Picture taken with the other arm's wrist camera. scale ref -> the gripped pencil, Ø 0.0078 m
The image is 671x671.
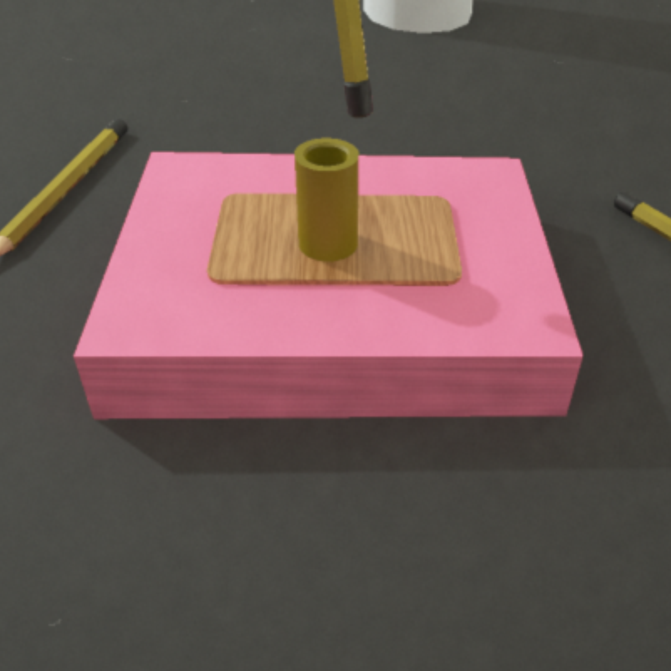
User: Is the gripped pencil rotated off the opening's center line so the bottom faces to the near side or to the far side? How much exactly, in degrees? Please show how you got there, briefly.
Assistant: If it were straight, the gripped pencil would be seen about 63° from end-on
It's seen about 71° from end-on
Its top leans 71 - 63 = 8° to the far side, so its bottom points to the near side
Answer: near side, 8°

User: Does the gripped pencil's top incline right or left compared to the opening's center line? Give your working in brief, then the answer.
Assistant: Bottom at (360, 114)
30 mm back along its center line: (347, 10)
If it were straight, that would be at (362, 14)
The difference has a component of 14.6 px left
At about 3.63 px/mm, that's 14.6 / 3.63 = 4.0 mm
Its top leans asin(4.0 / 30) = 8° that way, so its bottom points right
Answer: left

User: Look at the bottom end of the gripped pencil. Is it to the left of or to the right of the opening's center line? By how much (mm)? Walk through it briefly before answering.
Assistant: Bottom at (360, 114), opening at (326, 154)
Gap along the axis ≈ 12.5 mm
Pushed straight in, it lands at (360, 151)
Its miss has a component of 33.7 px right
Scale that way ≈ 3.25 px/mm
Offset = 33.7 / 3.25 = 10.4 mm
Answer: right, 10.4 mm
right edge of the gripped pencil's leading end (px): (370, 113)
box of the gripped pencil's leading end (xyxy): [351, 111, 370, 118]
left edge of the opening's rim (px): (305, 153)
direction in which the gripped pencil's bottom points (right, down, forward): [0.09, 0.83, 0.56]
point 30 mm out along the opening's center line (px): (325, 59)
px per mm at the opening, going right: 3.3
